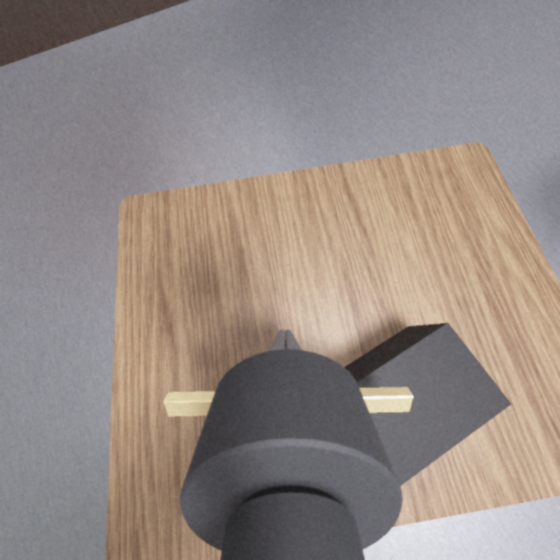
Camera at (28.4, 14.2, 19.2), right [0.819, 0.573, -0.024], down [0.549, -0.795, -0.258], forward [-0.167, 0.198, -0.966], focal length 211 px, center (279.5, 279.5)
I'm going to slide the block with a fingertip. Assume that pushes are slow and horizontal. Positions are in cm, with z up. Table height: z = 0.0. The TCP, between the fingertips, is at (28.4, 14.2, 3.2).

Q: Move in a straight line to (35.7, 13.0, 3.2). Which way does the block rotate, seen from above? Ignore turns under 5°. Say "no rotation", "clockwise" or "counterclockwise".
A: counterclockwise
